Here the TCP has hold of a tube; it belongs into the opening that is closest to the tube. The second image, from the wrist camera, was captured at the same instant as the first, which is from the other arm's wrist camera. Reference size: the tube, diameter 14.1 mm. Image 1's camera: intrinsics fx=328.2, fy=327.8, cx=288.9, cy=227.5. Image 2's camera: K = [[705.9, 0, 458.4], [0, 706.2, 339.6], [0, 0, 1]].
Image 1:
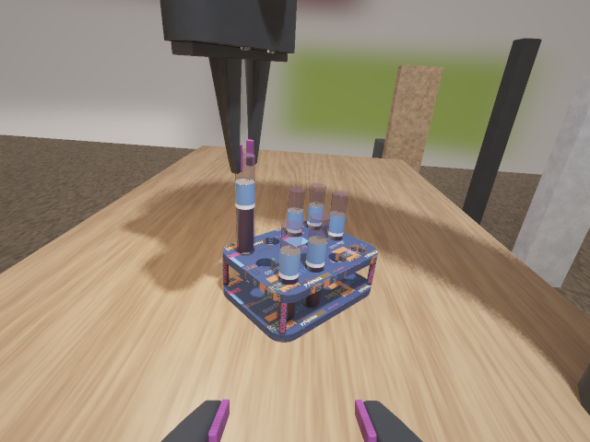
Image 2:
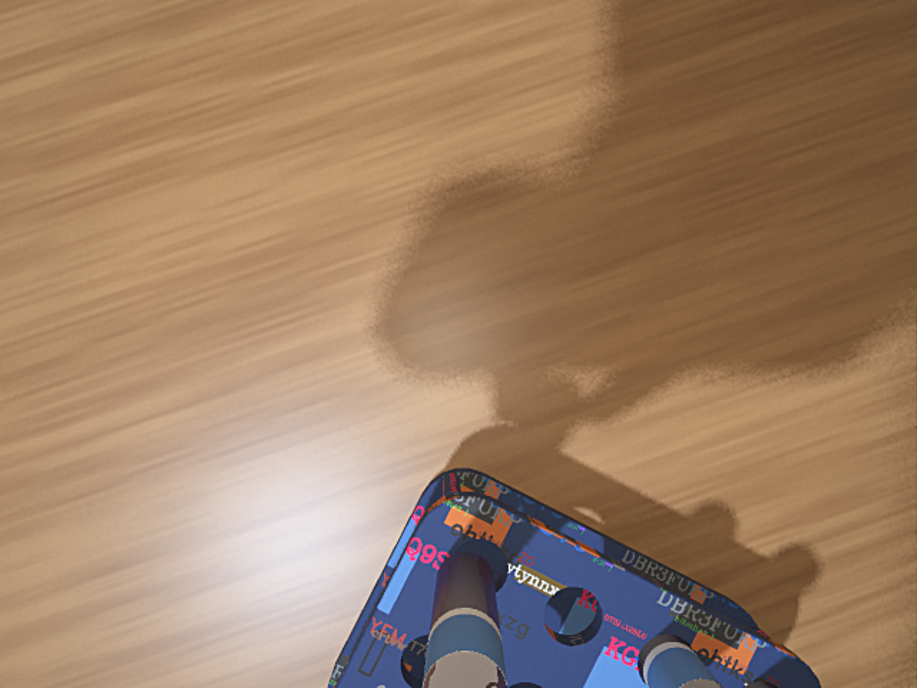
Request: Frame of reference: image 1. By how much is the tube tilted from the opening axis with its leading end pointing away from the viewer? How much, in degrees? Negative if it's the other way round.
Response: 2

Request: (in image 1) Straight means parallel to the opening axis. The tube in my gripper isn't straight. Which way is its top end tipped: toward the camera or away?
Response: Toward the camera.

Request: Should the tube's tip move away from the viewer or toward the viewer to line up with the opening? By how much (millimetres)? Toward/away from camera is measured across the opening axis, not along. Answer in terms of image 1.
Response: away, 4.0 mm

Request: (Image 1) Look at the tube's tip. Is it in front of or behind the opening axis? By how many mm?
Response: in front, 4.0 mm

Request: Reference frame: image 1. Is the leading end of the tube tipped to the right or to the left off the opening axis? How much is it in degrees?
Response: right, 1 degree

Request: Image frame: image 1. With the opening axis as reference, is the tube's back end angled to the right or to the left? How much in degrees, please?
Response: left, 1 degree
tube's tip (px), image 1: (245, 249)
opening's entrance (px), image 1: (245, 249)
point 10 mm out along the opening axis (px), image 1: (245, 238)
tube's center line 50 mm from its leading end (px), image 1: (245, 191)
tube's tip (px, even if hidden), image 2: (465, 579)
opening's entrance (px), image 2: (478, 568)
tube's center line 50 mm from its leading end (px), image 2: (465, 672)
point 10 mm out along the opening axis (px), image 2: (481, 582)
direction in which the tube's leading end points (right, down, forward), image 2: [0.01, 0.01, 1.00]
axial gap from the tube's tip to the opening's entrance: 1.8 mm
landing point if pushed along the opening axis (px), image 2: (464, 576)
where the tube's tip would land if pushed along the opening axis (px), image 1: (245, 251)

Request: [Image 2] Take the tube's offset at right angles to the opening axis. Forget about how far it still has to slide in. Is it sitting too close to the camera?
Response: No

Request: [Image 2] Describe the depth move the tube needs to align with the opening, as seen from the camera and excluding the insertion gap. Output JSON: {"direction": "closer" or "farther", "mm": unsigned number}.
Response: {"direction": "closer", "mm": 1.5}

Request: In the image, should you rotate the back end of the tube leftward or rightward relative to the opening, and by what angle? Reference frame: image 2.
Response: Rightward, 2°

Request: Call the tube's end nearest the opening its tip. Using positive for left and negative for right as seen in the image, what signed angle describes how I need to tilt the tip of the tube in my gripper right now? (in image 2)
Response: 2°
